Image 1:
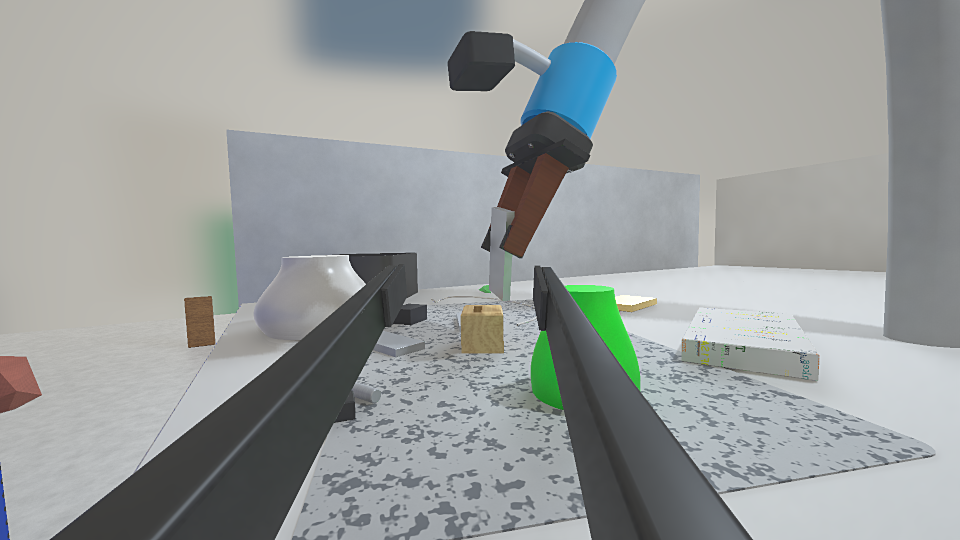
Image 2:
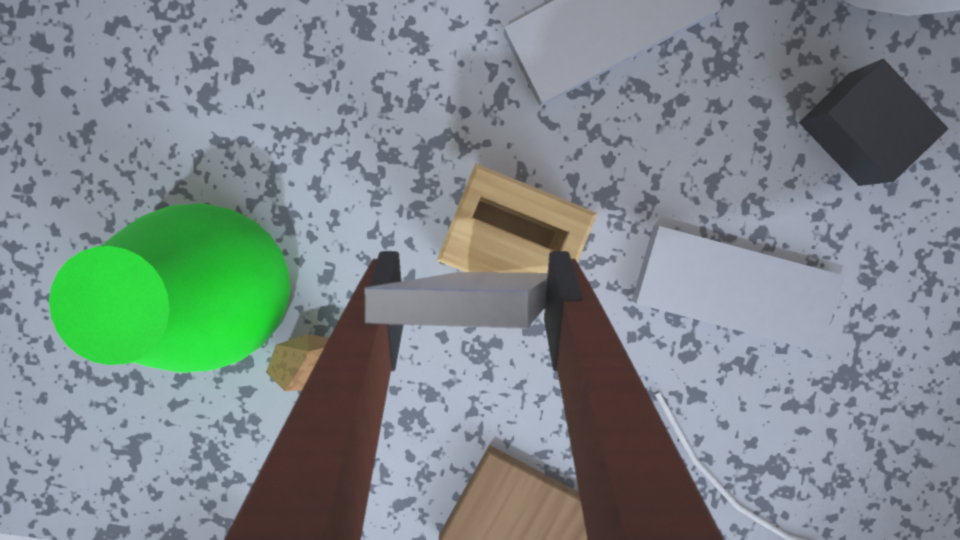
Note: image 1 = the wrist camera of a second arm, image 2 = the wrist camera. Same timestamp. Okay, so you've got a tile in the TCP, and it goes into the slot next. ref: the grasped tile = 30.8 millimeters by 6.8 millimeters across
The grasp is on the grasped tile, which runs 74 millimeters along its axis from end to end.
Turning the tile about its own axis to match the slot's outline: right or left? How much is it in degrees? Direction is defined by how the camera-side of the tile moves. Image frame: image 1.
22° left
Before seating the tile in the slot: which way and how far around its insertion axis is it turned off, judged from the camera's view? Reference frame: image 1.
counterclockwise 22°
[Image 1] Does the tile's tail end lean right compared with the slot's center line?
Yes
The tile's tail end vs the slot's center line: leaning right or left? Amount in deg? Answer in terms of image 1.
3° right
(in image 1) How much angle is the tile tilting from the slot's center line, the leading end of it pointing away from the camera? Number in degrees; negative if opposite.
+12
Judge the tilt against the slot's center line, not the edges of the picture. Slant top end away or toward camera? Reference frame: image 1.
away
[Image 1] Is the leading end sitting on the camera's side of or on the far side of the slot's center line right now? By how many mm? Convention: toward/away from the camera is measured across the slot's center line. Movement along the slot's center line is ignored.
2.0 mm to the far side
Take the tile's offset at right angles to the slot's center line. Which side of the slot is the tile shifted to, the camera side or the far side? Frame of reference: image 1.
The far side, 2.0 mm.
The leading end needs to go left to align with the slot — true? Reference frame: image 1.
Yes
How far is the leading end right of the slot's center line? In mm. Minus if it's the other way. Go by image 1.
+19.0
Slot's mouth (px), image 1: (477, 309)
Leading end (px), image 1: (498, 294)
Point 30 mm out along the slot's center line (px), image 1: (476, 274)
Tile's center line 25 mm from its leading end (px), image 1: (500, 267)
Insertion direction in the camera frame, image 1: [0.02, 1.00, 0.08]
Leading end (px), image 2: (506, 283)
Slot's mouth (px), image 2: (520, 224)
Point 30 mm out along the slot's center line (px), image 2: (529, 223)
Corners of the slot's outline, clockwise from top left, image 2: (480, 196), (568, 231), (559, 252), (472, 217)
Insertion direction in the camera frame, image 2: [0.00, -0.08, 1.00]
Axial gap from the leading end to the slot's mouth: 11.9 mm
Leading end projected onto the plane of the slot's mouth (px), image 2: (504, 279)
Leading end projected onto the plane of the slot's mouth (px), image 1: (499, 308)
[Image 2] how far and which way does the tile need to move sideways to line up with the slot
5.2 mm right
